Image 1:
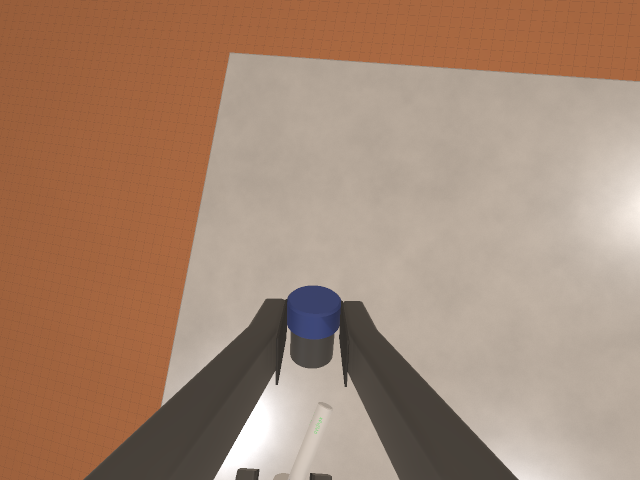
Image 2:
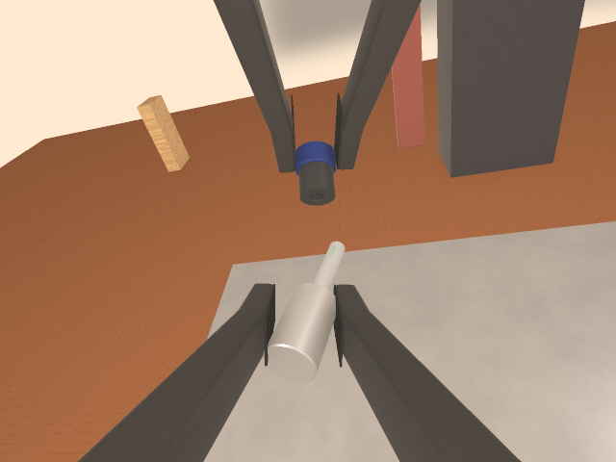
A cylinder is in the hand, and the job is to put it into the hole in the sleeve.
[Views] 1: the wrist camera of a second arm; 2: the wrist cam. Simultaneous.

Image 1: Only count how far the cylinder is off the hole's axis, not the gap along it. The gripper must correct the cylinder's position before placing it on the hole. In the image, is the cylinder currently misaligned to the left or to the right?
To the right

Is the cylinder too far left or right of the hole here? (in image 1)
right

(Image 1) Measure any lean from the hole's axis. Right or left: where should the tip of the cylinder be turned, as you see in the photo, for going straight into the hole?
left

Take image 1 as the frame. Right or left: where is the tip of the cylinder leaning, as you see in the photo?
right

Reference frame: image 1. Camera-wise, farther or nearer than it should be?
Nearer

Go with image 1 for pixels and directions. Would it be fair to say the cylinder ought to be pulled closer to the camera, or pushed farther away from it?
pushed

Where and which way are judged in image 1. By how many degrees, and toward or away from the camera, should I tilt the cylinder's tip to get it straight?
32.8 degrees, toward the camera.

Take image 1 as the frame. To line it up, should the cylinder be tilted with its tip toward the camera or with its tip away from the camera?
Tilt it 32.8° with its tip toward the camera.

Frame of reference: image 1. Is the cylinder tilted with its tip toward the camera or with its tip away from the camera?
It's tilted 32.8° with its tip away from the camera.
